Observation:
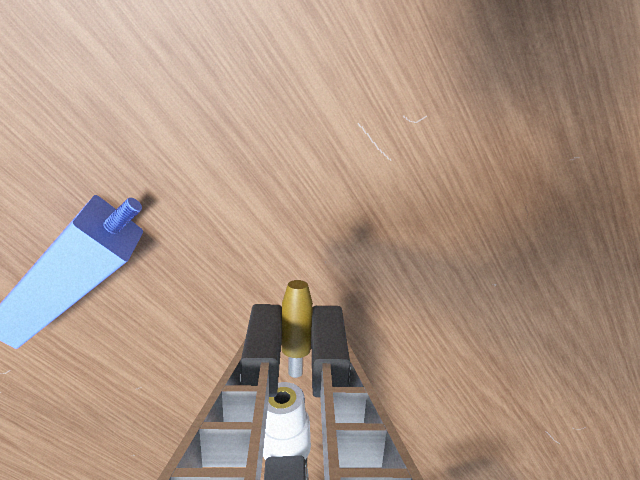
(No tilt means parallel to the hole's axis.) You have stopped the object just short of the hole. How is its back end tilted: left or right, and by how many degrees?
Right, 4°
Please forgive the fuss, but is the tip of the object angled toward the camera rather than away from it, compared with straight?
Yes
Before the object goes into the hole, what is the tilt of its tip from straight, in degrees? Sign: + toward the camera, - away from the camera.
+6°
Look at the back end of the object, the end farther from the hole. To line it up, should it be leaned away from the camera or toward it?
Toward it
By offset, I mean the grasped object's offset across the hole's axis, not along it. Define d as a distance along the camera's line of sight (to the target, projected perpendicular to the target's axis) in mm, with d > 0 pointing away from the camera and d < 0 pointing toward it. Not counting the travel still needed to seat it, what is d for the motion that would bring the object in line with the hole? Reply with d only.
-5.9
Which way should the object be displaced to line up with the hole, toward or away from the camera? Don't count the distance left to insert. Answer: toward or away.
toward
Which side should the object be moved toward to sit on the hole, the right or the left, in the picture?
left
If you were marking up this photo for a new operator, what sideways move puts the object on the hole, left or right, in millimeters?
Left, 5.4 mm
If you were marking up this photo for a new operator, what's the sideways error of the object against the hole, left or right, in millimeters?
Right, 5.4 mm
